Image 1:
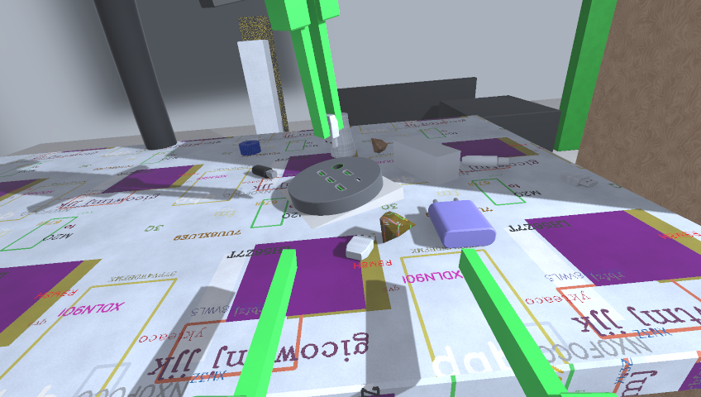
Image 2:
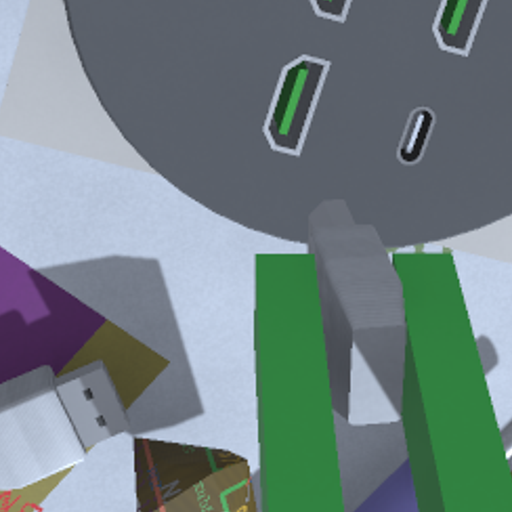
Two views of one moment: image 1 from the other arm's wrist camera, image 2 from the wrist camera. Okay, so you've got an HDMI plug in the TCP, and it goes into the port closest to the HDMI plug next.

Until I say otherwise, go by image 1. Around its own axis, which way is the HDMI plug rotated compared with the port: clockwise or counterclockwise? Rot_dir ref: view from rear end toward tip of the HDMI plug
counterclockwise
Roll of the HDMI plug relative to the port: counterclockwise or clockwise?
counterclockwise
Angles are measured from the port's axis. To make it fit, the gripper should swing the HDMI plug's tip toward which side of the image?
Right
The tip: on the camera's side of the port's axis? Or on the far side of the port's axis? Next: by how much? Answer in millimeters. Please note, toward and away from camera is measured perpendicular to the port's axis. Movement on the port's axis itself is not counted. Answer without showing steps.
3 mm to the camera's side
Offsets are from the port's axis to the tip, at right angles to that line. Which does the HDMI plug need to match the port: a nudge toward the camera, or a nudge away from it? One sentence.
It needs a nudge away from the camera.
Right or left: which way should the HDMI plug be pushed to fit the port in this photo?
It should be pushed to the left.
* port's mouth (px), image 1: [340, 187]
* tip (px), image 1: [331, 145]
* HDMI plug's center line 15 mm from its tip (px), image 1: [329, 129]
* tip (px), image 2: [324, 247]
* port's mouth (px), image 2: [293, 103]
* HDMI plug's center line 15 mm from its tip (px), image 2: [350, 311]
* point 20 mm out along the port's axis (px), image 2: [309, 152]
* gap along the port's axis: 44 mm
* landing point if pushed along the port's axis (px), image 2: [286, 122]
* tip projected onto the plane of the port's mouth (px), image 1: [341, 188]
